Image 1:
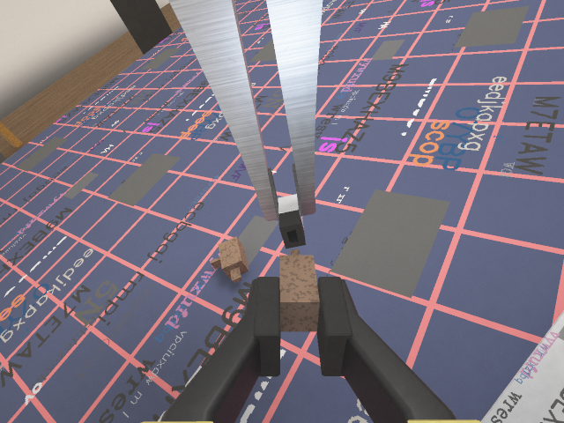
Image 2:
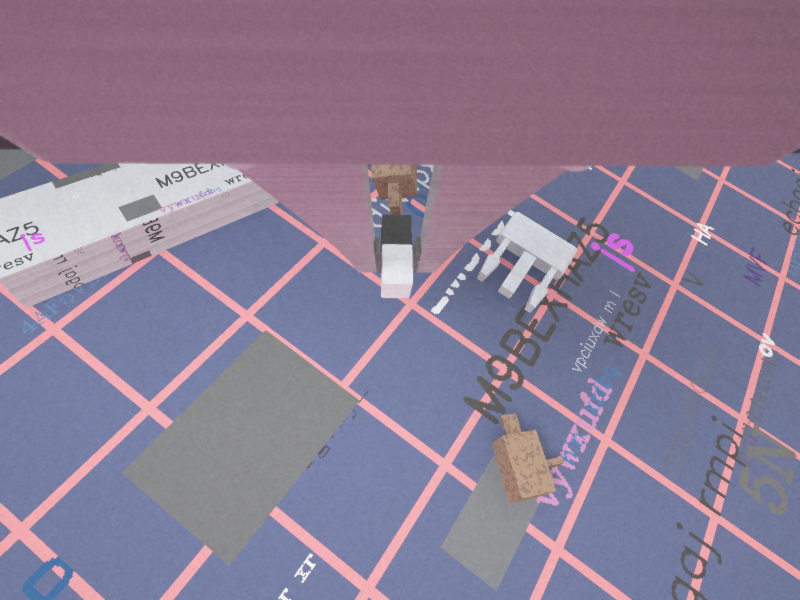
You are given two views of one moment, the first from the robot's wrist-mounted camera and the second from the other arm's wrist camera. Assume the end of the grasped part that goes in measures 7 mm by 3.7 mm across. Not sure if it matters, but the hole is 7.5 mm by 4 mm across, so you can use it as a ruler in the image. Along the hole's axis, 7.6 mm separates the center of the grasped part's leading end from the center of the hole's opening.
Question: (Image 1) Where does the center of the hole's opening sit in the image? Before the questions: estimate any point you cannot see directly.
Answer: [292, 236]
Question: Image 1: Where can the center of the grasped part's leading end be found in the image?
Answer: [294, 254]
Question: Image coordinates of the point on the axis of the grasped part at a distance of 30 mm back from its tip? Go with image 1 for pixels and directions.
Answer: [298, 308]
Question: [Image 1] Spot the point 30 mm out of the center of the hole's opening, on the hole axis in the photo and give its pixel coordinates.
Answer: [297, 288]
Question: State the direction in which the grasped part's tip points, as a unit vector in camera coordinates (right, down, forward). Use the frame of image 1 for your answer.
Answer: [-0.01, -0.54, 0.84]
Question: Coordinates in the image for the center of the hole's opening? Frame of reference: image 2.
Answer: [395, 224]
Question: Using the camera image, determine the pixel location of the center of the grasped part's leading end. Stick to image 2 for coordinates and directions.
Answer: [395, 211]
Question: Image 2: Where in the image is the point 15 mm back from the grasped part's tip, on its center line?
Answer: [395, 173]
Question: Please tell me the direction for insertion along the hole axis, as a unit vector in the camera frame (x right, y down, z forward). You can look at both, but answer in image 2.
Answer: [0.02, 0.93, -0.36]
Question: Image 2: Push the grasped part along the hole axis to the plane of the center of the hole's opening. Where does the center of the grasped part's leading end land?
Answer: [395, 230]
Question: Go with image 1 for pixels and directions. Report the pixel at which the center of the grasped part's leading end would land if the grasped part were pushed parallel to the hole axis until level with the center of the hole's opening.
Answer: [293, 243]
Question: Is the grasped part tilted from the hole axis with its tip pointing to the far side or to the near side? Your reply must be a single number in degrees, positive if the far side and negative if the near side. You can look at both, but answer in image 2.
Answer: 3.4
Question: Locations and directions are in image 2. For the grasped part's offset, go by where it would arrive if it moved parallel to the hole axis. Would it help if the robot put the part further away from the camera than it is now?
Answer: No
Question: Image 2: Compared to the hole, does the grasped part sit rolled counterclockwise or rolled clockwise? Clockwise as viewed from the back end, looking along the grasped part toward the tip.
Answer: clockwise
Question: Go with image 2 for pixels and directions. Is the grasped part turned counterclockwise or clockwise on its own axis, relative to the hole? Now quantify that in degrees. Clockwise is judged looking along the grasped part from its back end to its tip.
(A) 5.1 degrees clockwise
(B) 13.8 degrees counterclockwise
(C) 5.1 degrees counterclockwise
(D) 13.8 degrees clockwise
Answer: D
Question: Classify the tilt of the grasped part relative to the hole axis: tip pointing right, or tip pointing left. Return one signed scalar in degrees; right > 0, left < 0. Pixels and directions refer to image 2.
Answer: -0.5
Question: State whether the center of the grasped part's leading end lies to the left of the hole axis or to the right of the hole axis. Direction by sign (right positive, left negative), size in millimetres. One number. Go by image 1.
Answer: 0
